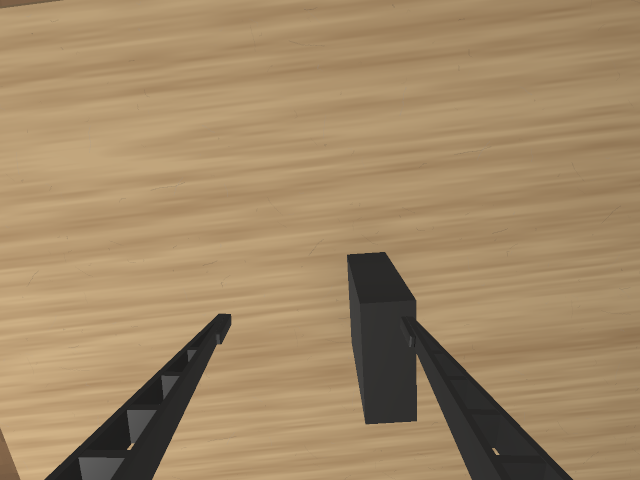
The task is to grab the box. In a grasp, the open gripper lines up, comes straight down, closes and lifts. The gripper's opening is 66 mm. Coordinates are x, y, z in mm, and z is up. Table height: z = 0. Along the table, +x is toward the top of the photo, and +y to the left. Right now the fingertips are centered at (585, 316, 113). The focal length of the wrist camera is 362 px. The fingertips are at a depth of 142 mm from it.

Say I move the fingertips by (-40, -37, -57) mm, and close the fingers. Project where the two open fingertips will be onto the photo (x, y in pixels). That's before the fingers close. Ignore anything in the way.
(324, 336) and (439, 338)

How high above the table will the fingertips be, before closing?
56 mm

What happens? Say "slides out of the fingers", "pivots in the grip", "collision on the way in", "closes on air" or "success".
success

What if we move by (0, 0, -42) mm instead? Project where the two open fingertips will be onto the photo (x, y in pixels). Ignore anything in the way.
(251, 280) and (381, 282)

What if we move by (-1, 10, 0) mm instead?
(207, 321) and (375, 323)

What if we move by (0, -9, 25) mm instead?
(242, 354) and (445, 357)

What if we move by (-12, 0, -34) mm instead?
(249, 309) and (383, 311)
